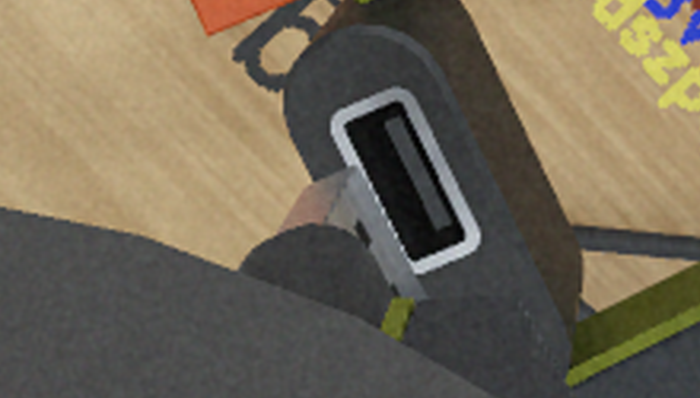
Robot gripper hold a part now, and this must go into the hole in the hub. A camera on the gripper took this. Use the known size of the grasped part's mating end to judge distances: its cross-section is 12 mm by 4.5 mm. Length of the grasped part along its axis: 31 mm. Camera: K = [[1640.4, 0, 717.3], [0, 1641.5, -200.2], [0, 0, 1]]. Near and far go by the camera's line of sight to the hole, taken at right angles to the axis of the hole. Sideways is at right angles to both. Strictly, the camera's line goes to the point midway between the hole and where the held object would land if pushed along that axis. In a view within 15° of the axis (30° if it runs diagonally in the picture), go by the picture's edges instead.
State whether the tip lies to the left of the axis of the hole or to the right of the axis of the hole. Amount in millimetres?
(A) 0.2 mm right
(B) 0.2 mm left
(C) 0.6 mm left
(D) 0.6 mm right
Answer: C

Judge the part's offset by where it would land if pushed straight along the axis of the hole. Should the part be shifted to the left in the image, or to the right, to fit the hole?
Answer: It should be shifted to the right.

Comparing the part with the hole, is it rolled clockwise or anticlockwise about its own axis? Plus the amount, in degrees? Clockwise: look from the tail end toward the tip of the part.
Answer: Anticlockwise, 2°

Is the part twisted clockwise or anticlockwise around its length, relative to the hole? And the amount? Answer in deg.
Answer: Anticlockwise, 2°
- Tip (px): [367, 245]
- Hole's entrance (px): [405, 181]
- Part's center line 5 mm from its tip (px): [353, 275]
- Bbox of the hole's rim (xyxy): [341, 98, 469, 264]
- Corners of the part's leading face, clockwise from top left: [302, 187], [357, 161], [431, 302], [377, 327]
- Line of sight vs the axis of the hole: 24°
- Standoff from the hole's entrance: 7.4 mm
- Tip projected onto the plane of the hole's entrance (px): [386, 204]
